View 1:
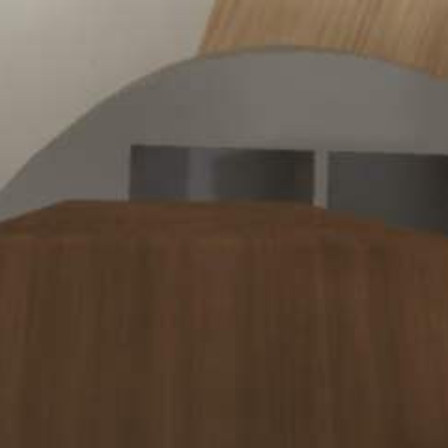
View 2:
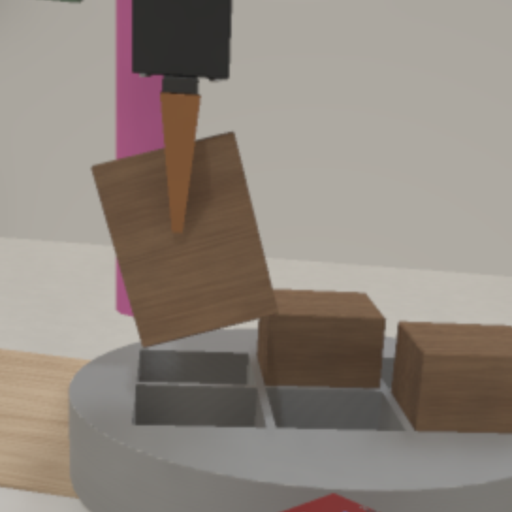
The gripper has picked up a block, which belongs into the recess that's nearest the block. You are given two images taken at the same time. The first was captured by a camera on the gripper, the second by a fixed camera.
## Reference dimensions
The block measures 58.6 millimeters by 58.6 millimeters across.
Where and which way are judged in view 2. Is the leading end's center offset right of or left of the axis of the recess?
right
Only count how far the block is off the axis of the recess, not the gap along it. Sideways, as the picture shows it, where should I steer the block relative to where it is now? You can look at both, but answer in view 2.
Further left
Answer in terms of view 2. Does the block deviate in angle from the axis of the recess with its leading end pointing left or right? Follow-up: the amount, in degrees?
17 deg right
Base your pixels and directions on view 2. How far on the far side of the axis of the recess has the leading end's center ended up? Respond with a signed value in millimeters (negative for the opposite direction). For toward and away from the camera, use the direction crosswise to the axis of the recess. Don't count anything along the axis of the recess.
-10
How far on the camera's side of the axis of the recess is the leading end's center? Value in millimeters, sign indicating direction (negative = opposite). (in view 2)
10
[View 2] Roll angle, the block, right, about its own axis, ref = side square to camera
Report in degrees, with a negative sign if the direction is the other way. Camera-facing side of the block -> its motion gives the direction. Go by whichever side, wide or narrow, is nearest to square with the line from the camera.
-1
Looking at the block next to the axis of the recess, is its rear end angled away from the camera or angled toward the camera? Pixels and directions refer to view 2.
away
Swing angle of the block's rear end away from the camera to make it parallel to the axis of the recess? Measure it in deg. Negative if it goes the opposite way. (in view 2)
-5
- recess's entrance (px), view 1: (220, 241)
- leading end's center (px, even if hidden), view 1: (180, 333)
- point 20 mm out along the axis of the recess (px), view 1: (221, 272)
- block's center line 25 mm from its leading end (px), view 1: (186, 372)
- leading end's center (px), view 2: (209, 321)
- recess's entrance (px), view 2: (198, 405)
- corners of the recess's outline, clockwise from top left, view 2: (136, 384), (257, 387), (266, 428), (131, 424)
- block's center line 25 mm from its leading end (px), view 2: (195, 265)
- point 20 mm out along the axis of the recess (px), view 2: (199, 363)
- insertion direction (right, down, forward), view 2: [-0.07, 0.93, 0.36]
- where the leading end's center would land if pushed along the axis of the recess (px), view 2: (206, 412)
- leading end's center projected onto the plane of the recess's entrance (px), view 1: (188, 251)
